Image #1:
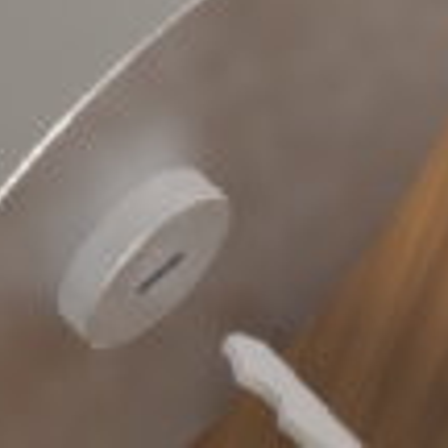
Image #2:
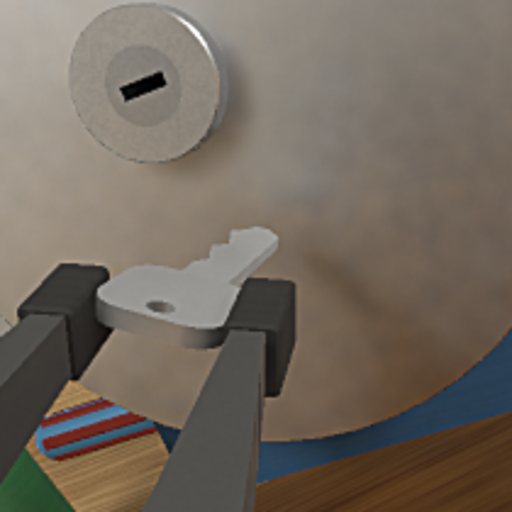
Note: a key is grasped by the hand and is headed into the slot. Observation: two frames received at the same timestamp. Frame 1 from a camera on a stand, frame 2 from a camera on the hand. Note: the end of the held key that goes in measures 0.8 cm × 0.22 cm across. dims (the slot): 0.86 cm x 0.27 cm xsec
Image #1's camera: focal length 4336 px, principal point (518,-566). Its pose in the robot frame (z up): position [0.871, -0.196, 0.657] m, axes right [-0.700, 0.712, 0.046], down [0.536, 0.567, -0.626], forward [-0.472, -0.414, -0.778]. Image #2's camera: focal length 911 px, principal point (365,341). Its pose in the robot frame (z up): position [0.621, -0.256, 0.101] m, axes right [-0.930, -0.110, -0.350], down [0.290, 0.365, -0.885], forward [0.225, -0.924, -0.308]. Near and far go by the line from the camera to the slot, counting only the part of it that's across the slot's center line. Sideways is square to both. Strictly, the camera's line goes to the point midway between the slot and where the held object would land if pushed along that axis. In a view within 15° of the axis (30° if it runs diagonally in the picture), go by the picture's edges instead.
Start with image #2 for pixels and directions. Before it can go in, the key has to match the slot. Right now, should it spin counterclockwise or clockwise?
counterclockwise
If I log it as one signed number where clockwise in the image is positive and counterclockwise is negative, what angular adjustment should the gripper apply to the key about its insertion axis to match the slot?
-33°
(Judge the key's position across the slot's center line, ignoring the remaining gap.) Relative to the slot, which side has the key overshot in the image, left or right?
Right
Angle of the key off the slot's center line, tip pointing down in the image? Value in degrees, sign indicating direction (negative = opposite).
+1
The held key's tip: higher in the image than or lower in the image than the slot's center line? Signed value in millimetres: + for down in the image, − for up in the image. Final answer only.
+25.5
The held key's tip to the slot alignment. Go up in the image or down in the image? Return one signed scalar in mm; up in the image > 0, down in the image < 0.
+25.5
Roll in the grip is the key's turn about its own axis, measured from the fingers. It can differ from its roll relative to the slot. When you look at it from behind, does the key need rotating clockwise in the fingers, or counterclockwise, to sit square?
counterclockwise
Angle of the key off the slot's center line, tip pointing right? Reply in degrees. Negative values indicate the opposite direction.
+4
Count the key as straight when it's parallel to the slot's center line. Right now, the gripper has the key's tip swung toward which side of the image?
Right
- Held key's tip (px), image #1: (230,341)
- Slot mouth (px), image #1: (160,272)
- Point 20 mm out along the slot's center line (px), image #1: (257,365)
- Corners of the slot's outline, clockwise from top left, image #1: (137,287), (182,249), (182,258), (138,296)
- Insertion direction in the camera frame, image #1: [-0.71, -0.57, 0.41]
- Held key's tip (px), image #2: (261,233)
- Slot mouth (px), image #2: (143,86)
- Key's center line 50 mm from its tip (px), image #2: (151,324)
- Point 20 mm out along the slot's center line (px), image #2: (100,100)
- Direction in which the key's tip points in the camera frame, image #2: [0.19, -0.35, 0.92]
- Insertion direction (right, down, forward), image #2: [0.11, -0.37, 0.92]
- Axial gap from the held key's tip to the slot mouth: 2.8 mm
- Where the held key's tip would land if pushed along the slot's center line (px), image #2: (264,229)
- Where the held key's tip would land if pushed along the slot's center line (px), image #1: (217,328)
